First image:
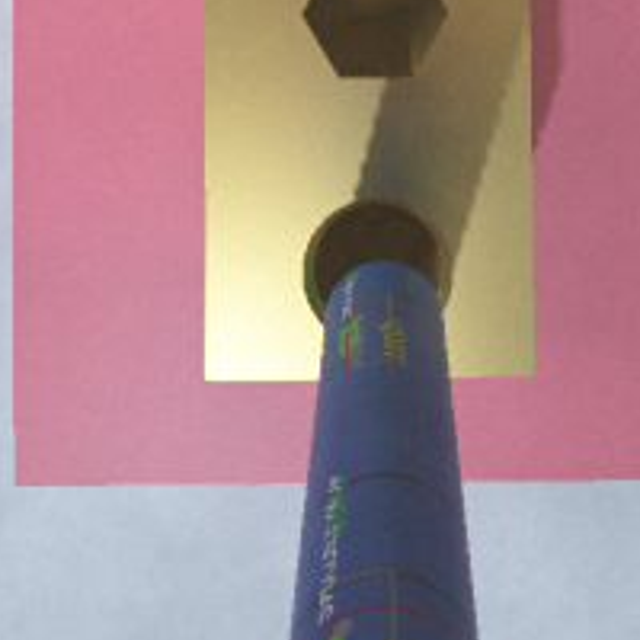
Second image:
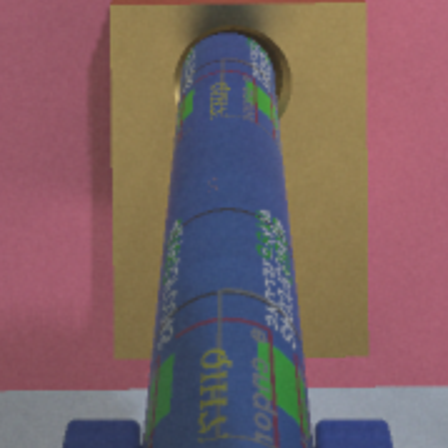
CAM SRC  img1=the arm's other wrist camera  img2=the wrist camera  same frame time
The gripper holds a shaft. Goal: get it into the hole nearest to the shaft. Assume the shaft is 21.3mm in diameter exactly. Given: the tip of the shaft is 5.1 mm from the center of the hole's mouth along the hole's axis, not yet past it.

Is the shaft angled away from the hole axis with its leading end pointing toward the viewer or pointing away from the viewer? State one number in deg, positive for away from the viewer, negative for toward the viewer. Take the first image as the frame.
1
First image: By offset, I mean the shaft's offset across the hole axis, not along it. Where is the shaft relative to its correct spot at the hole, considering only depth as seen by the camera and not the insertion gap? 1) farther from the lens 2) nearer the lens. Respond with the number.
1
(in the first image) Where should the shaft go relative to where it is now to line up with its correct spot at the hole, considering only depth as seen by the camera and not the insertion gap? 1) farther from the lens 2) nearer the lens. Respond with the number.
2
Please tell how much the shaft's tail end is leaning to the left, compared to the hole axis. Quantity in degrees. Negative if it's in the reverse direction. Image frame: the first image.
0
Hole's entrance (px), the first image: (377, 273)
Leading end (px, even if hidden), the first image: (384, 316)
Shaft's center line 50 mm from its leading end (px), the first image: (384, 530)
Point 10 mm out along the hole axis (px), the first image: (377, 303)
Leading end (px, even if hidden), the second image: (227, 74)
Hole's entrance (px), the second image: (232, 83)
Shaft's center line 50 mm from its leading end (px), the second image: (227, 248)
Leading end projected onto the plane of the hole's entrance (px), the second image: (227, 62)
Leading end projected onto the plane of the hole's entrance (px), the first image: (384, 301)
